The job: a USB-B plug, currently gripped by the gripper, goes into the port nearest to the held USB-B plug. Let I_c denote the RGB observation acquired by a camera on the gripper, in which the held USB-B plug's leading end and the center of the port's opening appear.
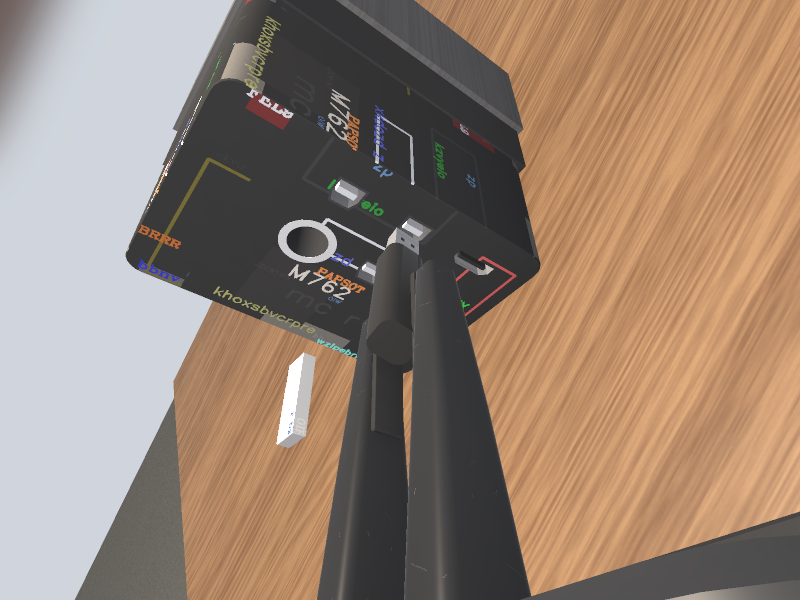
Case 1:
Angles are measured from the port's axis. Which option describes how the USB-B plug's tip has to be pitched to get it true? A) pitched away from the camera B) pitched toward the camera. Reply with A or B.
B

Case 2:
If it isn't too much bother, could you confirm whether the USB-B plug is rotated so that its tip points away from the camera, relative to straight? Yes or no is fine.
Yes

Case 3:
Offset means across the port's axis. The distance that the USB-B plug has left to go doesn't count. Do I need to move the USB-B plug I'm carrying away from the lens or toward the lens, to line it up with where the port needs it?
I need to move it away from the lens.

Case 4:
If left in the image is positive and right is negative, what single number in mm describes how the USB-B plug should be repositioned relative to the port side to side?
-3.8 mm

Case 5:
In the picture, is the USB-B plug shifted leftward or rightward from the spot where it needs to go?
It's shifted leftward.

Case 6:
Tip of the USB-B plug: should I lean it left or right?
Left.

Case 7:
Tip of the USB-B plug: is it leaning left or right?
Right.
